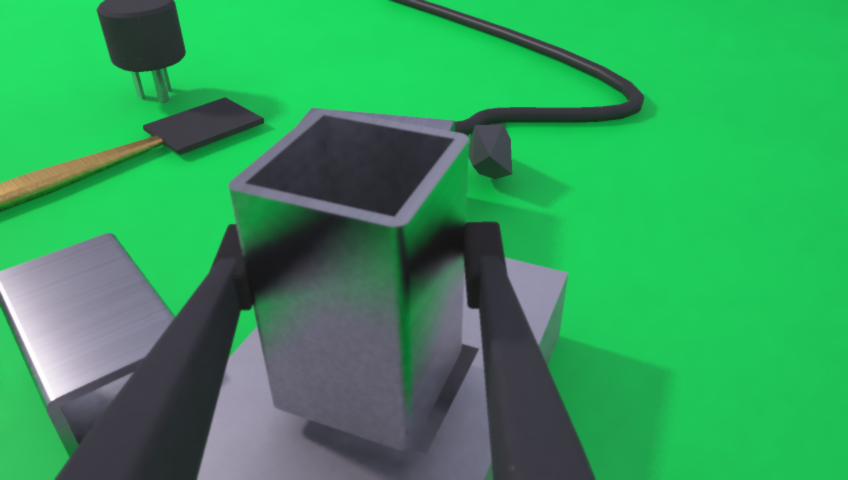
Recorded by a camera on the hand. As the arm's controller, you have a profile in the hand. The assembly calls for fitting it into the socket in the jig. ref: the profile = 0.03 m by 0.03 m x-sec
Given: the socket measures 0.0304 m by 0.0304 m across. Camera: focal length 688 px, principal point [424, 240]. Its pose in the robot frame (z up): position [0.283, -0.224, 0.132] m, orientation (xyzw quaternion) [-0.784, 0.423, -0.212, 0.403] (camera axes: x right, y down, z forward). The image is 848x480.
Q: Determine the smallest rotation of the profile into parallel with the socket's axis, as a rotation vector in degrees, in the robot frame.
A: [0, 0, 0]
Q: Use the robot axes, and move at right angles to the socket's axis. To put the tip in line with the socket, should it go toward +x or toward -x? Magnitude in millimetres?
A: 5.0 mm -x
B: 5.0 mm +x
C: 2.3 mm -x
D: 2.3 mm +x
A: B
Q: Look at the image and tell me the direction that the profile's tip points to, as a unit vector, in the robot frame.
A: [0.01, 0.01, -1.00]
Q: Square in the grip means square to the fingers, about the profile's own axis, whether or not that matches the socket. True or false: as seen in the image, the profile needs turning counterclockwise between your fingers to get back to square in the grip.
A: True
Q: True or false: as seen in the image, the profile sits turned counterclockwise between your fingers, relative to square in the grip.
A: False
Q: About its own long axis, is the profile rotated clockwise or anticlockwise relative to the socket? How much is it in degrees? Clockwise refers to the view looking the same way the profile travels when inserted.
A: 1 deg anticlockwise
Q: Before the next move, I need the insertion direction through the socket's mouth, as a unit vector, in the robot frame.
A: [0.00, 0.00, -1.00]
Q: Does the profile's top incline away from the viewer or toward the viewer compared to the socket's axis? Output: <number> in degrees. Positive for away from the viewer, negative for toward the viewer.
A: 0
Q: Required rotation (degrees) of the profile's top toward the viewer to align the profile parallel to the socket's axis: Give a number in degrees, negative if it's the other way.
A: 0
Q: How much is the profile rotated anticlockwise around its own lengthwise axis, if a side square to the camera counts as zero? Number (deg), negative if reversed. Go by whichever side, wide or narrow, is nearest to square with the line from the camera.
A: -29
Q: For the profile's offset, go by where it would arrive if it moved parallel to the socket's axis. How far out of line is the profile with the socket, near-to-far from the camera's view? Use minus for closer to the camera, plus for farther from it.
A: -3.6 mm
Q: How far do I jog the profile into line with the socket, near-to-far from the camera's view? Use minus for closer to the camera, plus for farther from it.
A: +3.6 mm
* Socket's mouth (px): [388, 376]
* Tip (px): [371, 373]
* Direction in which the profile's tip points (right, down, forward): [0.01, 0.81, 0.59]
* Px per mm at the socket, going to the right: 4.7
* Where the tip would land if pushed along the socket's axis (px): [372, 390]
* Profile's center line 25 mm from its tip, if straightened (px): [363, 278]
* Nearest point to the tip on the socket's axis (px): [387, 359]
